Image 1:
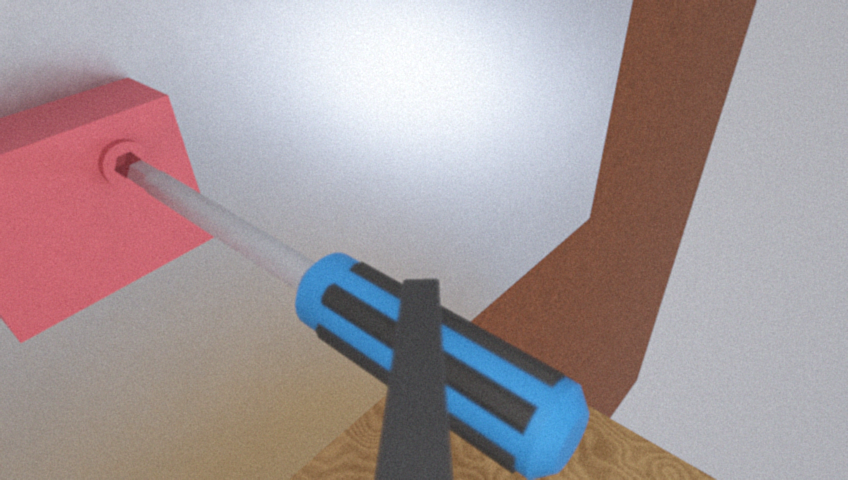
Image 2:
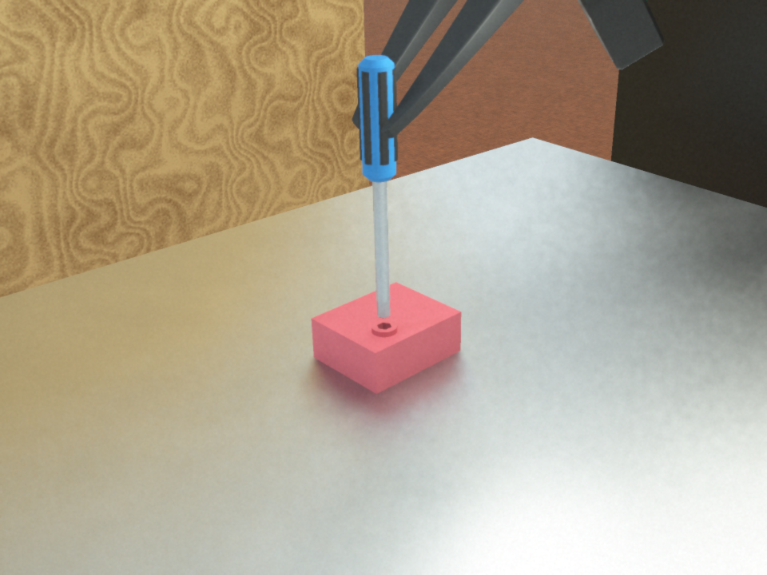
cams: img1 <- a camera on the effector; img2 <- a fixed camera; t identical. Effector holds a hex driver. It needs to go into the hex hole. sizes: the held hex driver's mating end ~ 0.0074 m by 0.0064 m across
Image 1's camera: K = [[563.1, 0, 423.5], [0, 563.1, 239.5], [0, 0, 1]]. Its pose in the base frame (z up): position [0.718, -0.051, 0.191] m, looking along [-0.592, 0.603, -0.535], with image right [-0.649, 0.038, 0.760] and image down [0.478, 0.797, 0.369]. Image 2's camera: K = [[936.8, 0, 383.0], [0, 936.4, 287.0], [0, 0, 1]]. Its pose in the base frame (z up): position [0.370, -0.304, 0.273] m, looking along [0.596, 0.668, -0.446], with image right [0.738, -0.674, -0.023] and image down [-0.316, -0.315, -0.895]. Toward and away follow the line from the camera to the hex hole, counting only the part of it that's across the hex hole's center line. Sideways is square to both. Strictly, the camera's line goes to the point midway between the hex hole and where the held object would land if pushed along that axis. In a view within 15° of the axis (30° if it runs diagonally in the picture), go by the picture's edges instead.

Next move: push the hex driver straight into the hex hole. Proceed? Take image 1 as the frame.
Yes. It's lined up and straight, so slide it straight in.
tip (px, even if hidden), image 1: (138, 172)
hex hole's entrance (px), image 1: (128, 164)
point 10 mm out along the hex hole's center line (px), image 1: (144, 175)
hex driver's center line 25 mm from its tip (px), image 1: (185, 201)
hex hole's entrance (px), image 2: (384, 326)
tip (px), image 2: (383, 315)
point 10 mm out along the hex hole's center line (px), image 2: (383, 309)
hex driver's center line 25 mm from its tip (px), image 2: (382, 273)
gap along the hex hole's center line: 6.3 mm
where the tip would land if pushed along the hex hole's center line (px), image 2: (383, 325)
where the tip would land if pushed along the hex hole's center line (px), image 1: (128, 165)
